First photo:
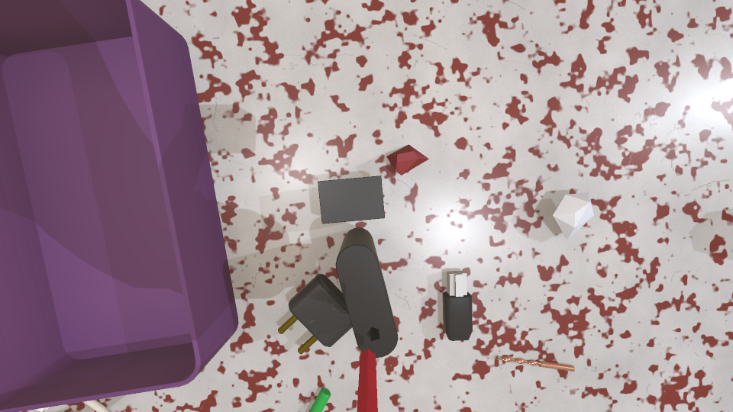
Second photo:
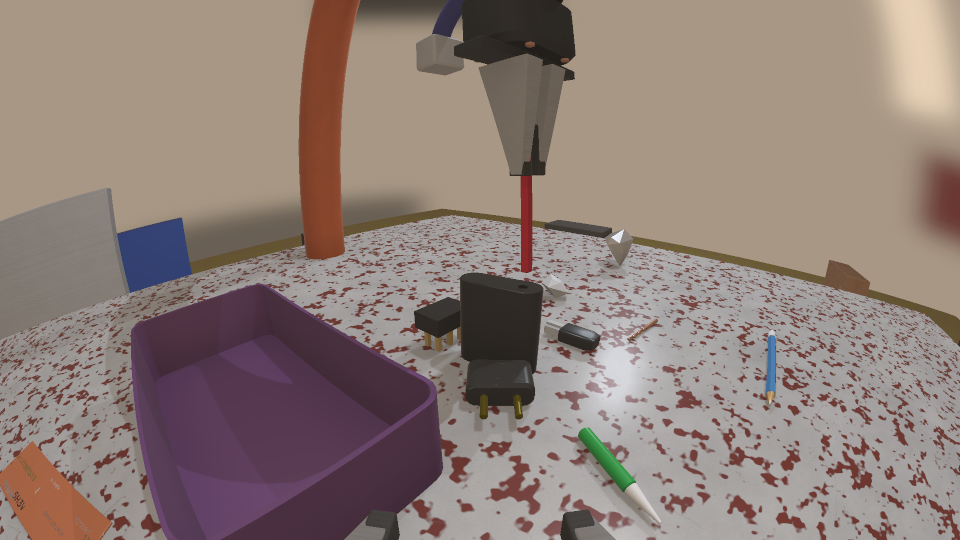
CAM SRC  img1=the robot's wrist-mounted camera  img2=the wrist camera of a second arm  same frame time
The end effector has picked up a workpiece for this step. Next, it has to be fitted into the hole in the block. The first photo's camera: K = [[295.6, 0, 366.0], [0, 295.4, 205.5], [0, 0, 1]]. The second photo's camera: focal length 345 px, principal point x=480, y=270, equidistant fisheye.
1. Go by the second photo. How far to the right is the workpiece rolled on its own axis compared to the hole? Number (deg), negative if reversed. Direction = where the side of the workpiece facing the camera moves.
-15

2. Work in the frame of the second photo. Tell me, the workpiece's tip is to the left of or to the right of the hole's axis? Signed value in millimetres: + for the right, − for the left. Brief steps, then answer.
Tip at x=526, y=271, hole at x=523, y=286
Gap along the axis ≈ 11.8 mm
Pushed straight in, it lands at x=525, y=289
Its miss has a component of 2.2 px to the right
Scale that way ≈ 1.61 px/mm
Offset = 2.2 / 1.61 = 1.4 mm
Final answer: 1.4

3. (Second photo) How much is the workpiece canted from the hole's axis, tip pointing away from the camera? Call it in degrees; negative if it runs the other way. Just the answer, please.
0

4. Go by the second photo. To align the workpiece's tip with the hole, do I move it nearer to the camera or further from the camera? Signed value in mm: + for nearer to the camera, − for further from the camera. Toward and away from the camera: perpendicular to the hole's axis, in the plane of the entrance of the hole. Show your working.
The second photo: tip at x=526, y=271, hole at x=523, y=286
The first photo: tip at x=367, y=355, hole at x=373, y=334
Let g be the gap along the axis, d the offset away from the second photo's camera, and s the offset to the right in the second photo
s ≈ 1.4 mm
In the second photo it looks 9.3 mm out along the axis: 0.94 g + 0.35 d = 9.3
In the first photo it looks -3.5 mm across the axis (right is positive): 0.86 d + 0.52 s = -3.5
Solving: g = 11.7 mm, d = -4.9 mm
Final answer: -4.9

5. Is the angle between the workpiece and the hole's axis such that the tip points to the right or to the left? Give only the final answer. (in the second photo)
right

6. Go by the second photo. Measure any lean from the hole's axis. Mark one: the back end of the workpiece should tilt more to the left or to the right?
right
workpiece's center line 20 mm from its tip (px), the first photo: x=367, y=383
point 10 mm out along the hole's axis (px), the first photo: x=374, y=344
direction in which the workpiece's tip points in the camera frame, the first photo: [0.01, -0.03, 1.00]
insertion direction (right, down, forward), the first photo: [-0.02, -0.06, 1.00]
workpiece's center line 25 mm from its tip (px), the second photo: x=526, y=230
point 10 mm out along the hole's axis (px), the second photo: x=523, y=271
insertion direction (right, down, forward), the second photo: [-0.01, 0.95, 0.31]
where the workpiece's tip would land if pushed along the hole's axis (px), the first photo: x=367, y=342

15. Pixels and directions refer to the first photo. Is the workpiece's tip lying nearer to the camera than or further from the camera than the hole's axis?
further

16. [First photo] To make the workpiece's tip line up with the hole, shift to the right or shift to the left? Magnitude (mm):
3.5 mm right

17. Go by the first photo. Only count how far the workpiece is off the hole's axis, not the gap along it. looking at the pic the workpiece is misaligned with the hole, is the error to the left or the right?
to the left
